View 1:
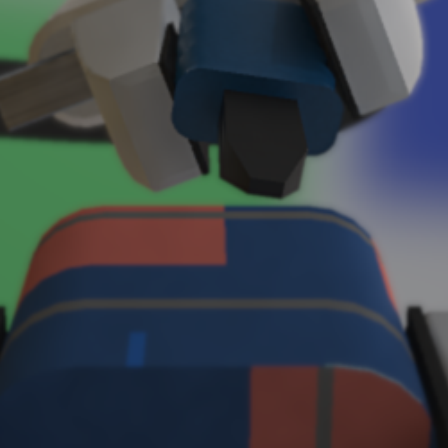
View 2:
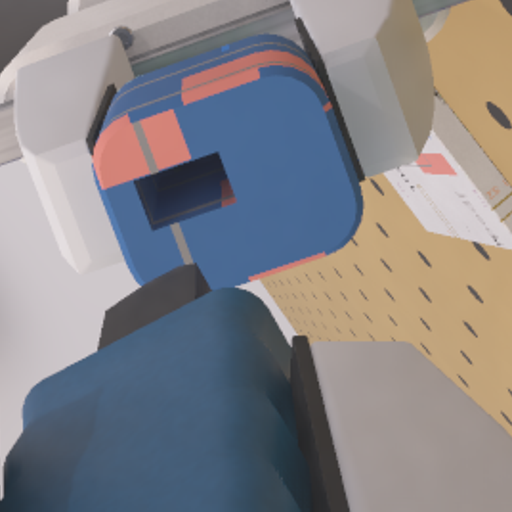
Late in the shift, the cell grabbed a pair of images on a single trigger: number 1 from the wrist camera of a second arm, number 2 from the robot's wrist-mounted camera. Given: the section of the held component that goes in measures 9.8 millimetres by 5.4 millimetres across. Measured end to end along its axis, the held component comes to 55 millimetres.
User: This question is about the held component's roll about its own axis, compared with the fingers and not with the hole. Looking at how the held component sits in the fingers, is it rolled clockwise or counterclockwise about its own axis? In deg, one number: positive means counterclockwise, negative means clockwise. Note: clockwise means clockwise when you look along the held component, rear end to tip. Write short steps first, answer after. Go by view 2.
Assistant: Across its tip, its midline runs from (150, 293) to (184, 275)
Square in the fingers, that would run from (147, 283) to (186, 284)
So it's rolled about 30° counterclockwise
Answer: 30

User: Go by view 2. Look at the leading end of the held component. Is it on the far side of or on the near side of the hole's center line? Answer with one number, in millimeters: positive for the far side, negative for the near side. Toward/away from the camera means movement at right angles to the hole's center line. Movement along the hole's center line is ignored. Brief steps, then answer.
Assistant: View 2: tip at (167, 284), hole at (185, 191)
View 1: tip at (266, 188), hole at (263, 312)
Let g be the gap along the axis, d the offset away from view 2's camera, and s the offset to the right in view 2
s ≈ -1.2 mm
In view 2 it looks 9.1 mm out along the axis: 0.33 g + 0.94 d + 0.01 s = 9.1
In view 1 it looks 12.8 mm out along the axis: 0.59 g - 0.76 d - 0.26 s = 12.8
Solving: g = 23.2 mm, d = 1.6 mm
Answer: 1.6

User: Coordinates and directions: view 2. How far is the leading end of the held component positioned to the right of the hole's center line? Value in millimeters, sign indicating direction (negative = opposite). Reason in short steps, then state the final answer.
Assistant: Tip at (167, 284), hole at (185, 191)
Gap along the axis ≈ 23.0 mm
Pushed straight in, it lands at (174, 202)
Its miss has a component of 9.5 px left
Scale that way ≈ 8.16 px/mm
Offset = 9.5 / 8.16 = 1.2 mm
Answer: -1.2

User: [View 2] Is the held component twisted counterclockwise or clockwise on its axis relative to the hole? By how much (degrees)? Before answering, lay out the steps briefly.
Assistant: Across its tip, its midline runs from (150, 293) to (184, 275)
Matched to the hole, that would run from (148, 290) to (185, 277)
So it's rolled about 9° counterclockwise
Answer: 9° counterclockwise

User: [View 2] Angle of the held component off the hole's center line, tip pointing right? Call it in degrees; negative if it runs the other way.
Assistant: 0
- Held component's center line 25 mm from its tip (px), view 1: (255, 96)
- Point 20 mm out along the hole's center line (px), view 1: (252, 196)
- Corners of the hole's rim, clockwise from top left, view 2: (133, 181), (218, 151), (237, 202), (152, 231)
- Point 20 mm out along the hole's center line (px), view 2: (180, 258)
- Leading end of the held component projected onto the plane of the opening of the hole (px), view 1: (281, 320)

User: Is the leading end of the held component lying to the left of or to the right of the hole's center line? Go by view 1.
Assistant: Right

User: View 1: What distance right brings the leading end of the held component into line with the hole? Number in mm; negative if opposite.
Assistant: -1.6
